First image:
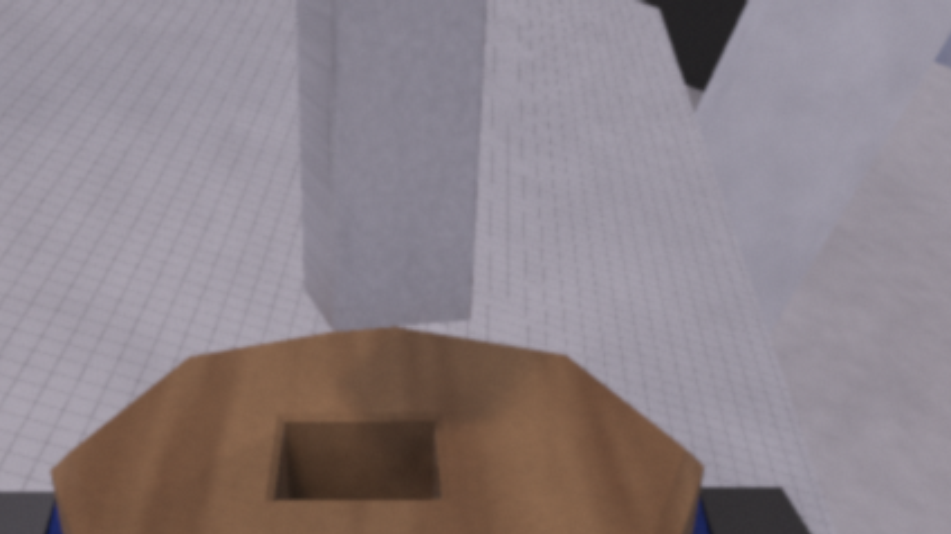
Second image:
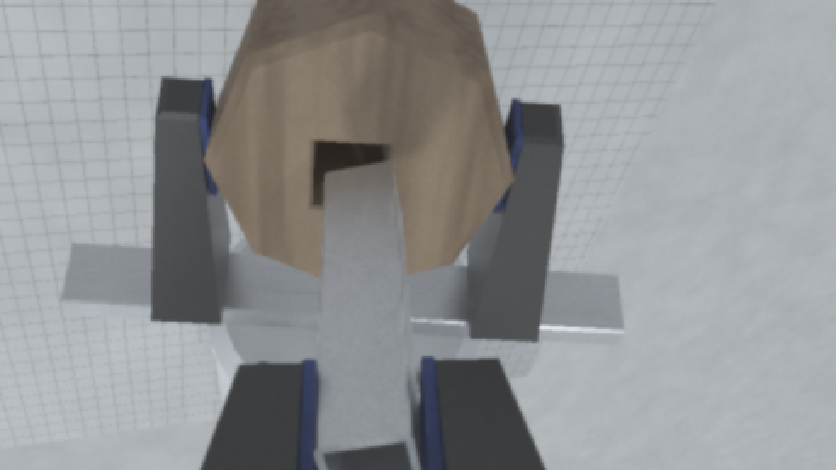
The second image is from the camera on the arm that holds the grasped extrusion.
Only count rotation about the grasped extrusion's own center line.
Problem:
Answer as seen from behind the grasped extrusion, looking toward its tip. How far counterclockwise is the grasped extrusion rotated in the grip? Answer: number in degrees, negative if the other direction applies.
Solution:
10.0
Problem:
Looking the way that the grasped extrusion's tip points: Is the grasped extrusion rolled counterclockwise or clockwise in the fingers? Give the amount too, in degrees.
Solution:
10.0 degrees counterclockwise
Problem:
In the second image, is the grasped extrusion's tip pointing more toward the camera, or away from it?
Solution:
away
